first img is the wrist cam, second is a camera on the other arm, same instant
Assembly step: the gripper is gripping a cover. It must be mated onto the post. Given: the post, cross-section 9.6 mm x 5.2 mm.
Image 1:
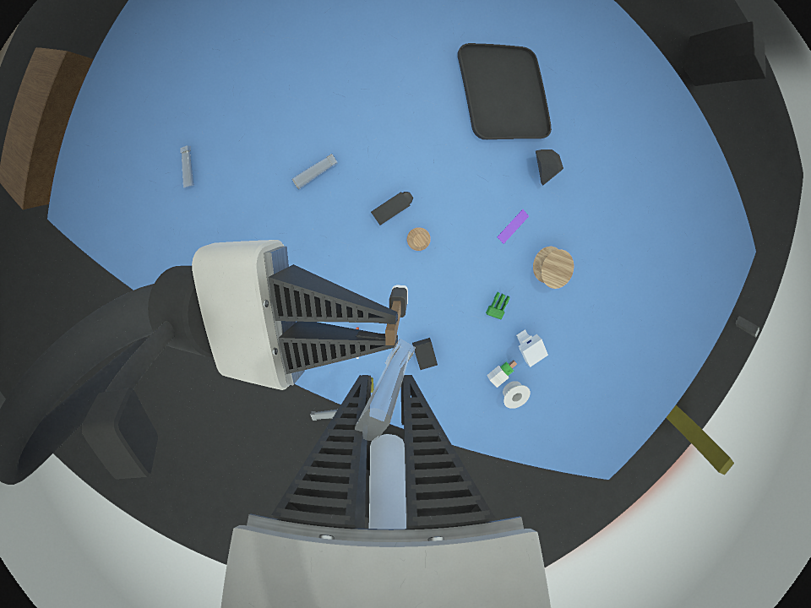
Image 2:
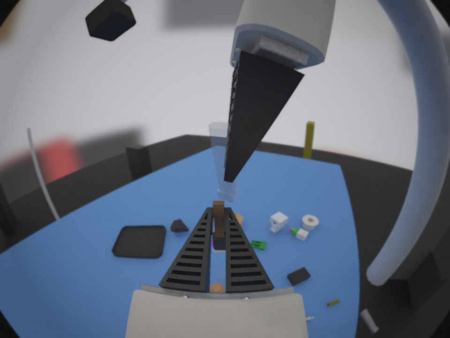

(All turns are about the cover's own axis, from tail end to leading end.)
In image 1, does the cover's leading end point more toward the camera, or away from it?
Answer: away
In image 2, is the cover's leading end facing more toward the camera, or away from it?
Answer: away
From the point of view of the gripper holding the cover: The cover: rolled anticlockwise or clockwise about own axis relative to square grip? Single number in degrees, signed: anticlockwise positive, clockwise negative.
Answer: -30
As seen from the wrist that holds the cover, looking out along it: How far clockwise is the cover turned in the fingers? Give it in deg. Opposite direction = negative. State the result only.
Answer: 30
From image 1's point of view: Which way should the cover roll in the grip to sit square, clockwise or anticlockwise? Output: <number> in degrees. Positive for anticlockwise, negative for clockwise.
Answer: 30
